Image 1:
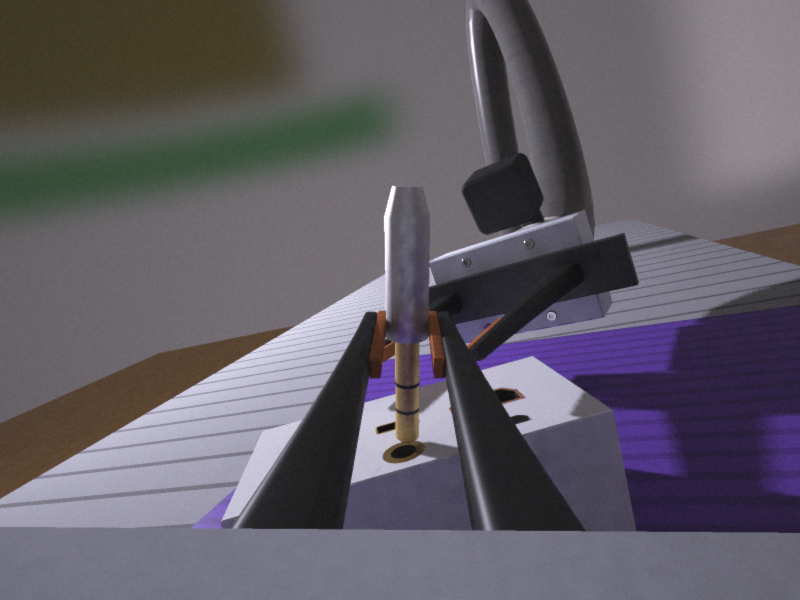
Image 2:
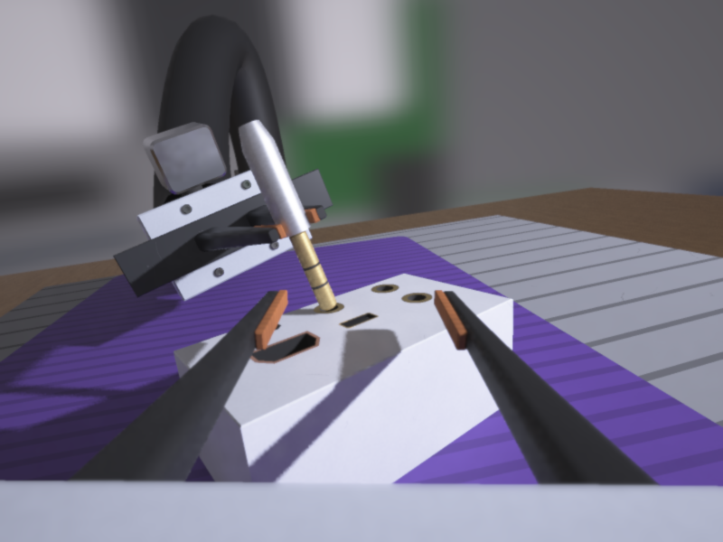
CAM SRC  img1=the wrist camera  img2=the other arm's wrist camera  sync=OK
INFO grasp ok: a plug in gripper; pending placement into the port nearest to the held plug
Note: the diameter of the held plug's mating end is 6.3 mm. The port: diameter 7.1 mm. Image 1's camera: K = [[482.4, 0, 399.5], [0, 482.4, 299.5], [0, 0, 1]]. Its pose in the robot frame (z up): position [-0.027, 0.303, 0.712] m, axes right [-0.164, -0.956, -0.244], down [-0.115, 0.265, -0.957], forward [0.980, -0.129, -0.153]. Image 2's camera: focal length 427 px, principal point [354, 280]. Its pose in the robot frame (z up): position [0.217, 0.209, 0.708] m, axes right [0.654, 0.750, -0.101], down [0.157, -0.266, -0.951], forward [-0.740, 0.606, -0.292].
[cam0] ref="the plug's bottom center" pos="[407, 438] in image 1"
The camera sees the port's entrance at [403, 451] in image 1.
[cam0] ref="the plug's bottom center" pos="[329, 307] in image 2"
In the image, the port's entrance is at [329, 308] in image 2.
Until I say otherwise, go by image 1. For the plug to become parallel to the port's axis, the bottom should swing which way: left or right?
Right

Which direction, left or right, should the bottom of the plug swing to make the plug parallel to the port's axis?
Right
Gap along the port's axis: 1.7 mm

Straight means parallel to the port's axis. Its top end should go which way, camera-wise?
Away from the camera.

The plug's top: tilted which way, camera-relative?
Toward the camera.

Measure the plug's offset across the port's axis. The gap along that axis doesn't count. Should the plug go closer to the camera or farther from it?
Closer

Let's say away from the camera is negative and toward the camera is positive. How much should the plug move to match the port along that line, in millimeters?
+3.4 mm
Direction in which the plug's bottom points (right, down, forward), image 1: [0.00, 0.96, 0.28]
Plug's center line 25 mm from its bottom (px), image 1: [407, 354]
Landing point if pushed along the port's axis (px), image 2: [330, 311]
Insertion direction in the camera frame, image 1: [0.24, 0.96, 0.15]
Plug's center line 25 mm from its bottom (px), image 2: [302, 245]
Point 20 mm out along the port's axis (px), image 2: [322, 256]
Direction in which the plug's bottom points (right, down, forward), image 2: [0.37, 0.88, 0.29]
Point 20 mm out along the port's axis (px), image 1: [385, 381]
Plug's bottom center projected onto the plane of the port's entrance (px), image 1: [408, 444]

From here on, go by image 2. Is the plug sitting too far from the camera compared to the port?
No
